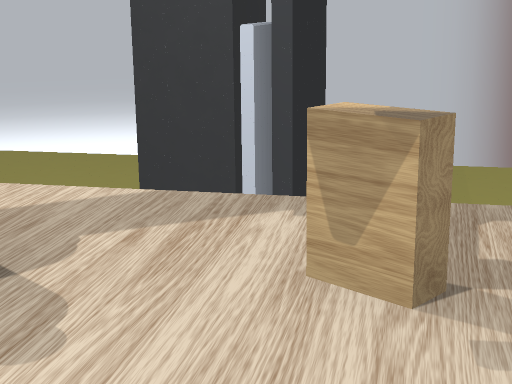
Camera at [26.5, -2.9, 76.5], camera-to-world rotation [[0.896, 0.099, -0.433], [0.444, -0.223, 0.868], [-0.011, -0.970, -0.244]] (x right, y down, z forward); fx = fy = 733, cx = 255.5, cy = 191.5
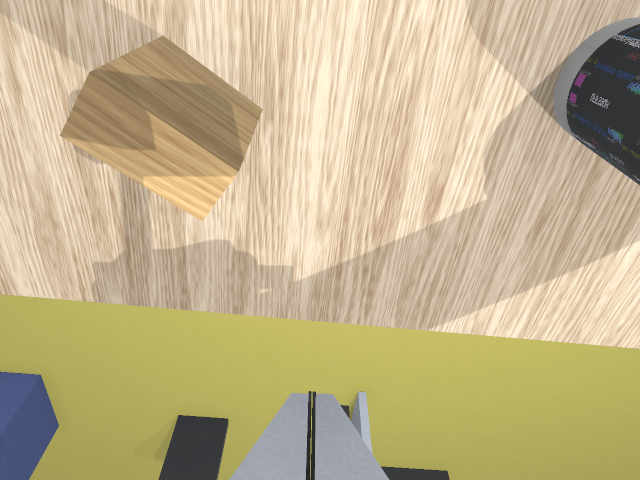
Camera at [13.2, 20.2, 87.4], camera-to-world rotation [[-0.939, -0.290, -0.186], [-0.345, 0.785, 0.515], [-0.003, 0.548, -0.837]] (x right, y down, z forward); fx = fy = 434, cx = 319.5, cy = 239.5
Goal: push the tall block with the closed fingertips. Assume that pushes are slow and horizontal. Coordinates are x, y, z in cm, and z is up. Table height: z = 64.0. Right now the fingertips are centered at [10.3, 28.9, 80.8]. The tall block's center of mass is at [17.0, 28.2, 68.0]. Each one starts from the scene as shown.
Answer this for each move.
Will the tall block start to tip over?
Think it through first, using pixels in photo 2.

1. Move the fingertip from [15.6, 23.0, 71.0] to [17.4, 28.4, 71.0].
Center of mass: [180, 120]
Path: [226, 16] to [150, 145]
The push is 7.0 cm up, and the edge of the base is 1.4 cm past the center of mass.
Tipping takes table friction over about 0.2, and most tables have more.
Answer: Yes.

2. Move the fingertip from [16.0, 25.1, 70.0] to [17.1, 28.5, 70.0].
Center of mass: [180, 120]
Path: [207, 70] to [164, 140]
The push is 6.0 cm up, and the edge of the base is 1.4 cm past the center of mass.
Tipping takes table friction over about 0.2, and most tables have more.
Answer: Yes.

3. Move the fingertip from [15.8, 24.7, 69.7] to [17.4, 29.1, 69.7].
Center of mass: [180, 120]
Path: [217, 59] to [157, 147]
The push is 5.7 cm up, and the edge of the base is 1.4 cm past the center of mass.
Tipping takes table friction over about 0.2, and most tables have more.
Answer: Yes.
